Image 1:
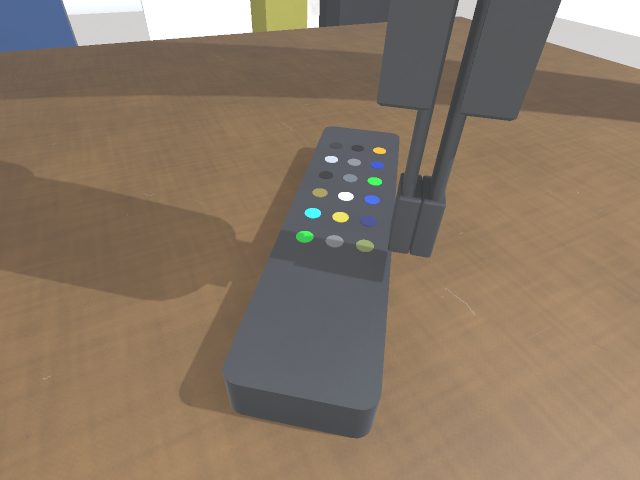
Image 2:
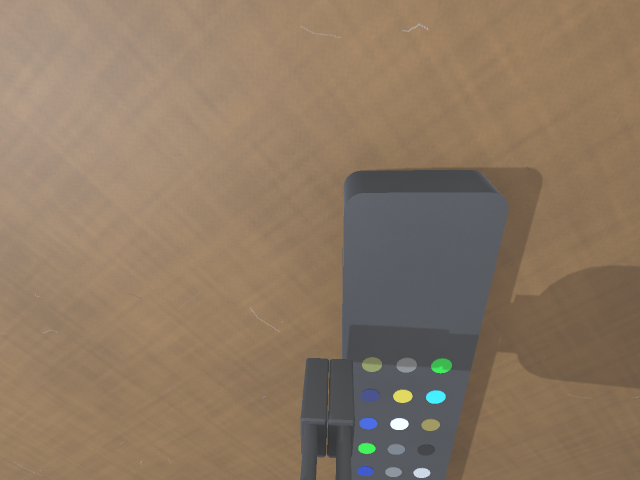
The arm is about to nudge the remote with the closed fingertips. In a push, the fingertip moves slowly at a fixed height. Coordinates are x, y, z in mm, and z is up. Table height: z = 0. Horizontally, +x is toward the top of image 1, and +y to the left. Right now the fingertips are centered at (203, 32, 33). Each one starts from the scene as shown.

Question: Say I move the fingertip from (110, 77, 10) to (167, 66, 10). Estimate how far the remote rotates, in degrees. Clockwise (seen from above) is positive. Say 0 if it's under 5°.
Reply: 0

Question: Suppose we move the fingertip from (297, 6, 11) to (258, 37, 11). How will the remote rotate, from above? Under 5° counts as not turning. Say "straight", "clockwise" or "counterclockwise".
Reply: counterclockwise

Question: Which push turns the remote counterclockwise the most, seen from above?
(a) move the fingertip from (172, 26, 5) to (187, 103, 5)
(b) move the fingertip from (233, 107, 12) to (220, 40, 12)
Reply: (b)

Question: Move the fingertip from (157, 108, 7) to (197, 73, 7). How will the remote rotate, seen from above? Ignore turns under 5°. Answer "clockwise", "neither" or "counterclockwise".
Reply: counterclockwise

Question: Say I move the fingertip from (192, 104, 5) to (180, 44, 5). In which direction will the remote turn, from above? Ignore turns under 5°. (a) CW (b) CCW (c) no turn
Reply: b

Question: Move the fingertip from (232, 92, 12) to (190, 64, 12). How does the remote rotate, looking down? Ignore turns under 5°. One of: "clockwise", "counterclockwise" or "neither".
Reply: counterclockwise

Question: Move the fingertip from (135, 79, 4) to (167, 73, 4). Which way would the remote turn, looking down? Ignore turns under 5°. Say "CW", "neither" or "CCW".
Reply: neither

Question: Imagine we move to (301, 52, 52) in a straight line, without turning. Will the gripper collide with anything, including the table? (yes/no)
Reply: no

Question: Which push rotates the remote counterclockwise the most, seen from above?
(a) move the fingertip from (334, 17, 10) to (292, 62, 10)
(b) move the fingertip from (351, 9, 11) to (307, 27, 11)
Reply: (a)
